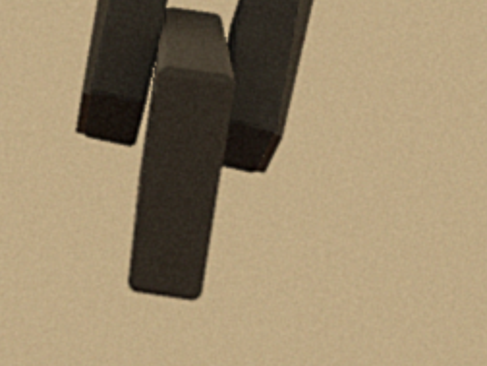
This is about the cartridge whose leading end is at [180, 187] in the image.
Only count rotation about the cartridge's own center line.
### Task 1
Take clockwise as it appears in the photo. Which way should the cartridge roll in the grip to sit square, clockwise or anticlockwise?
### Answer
Clockwise
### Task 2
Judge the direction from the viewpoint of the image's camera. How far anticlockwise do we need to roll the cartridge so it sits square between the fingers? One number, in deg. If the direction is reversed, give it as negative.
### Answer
-4
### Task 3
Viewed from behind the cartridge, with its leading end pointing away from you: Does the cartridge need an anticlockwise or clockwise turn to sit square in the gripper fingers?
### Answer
Anticlockwise
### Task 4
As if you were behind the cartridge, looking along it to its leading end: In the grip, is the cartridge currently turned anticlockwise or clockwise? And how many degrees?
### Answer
Clockwise, 4 degrees
